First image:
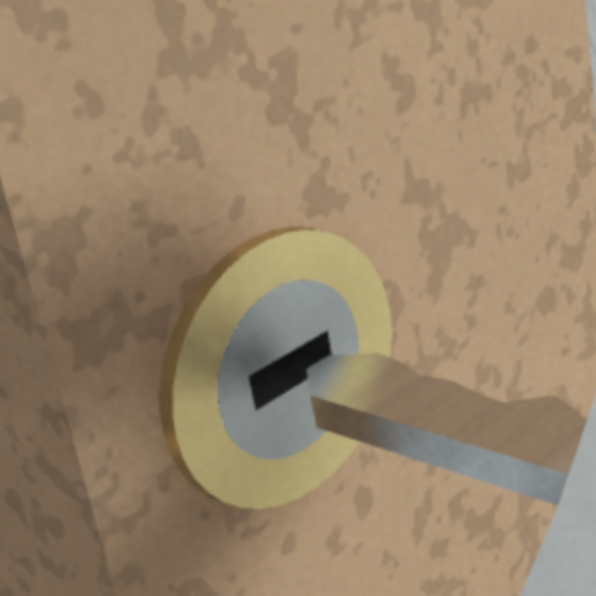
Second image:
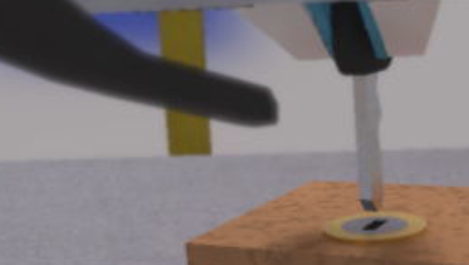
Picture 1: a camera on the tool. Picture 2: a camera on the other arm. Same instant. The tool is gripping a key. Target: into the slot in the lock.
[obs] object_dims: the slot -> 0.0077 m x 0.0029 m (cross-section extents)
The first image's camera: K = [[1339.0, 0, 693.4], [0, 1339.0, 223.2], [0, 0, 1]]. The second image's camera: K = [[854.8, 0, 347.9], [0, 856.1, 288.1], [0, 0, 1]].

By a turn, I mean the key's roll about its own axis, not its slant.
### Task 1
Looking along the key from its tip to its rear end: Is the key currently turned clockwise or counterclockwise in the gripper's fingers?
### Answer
counterclockwise

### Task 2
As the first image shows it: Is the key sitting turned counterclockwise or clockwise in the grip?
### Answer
clockwise
